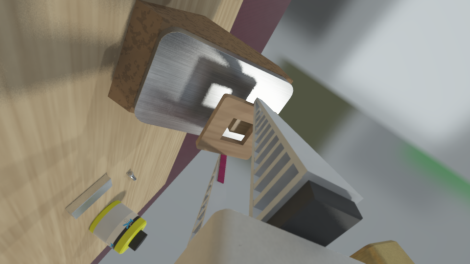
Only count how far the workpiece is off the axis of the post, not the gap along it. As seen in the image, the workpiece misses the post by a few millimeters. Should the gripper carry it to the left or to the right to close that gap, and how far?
To the right, 4.1 mm

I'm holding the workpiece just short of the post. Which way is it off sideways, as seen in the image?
Left.

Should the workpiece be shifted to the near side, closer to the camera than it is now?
No

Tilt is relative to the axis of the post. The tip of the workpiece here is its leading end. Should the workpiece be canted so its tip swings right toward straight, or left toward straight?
Left

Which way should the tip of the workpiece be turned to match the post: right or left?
Left

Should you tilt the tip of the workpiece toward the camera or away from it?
toward
